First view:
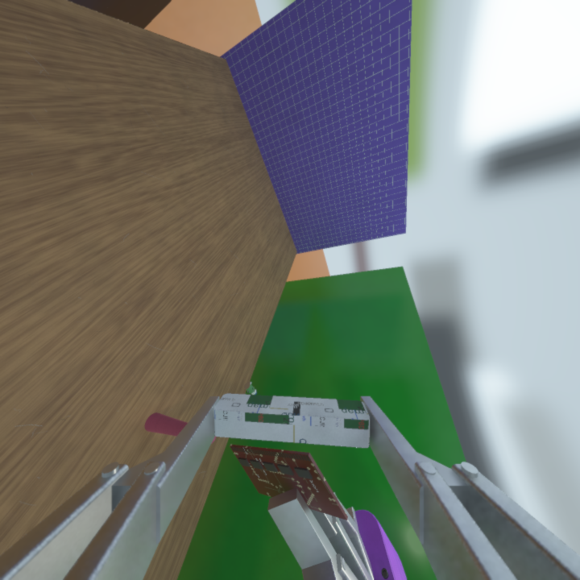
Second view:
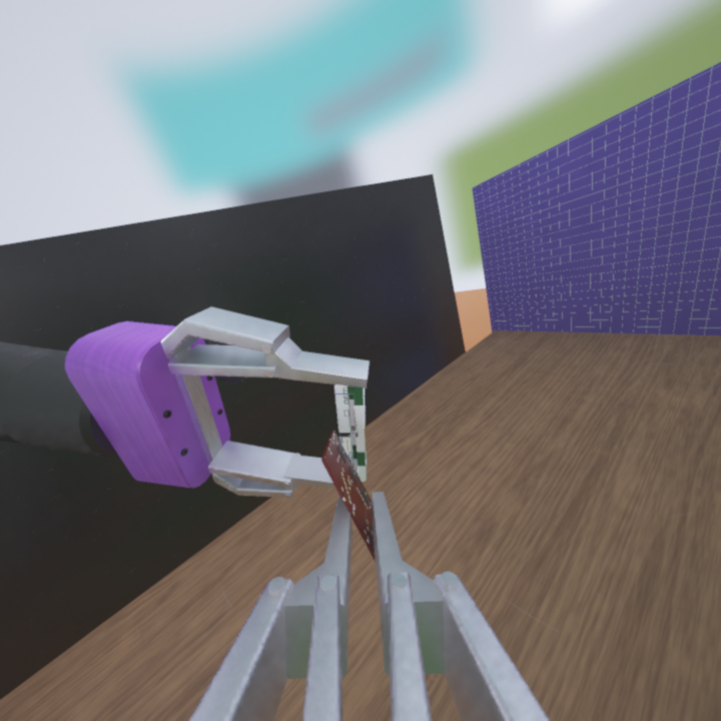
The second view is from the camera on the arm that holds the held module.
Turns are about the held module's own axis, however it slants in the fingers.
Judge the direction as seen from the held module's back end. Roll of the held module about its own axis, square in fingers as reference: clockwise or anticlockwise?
Anticlockwise
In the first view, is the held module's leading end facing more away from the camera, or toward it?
Toward
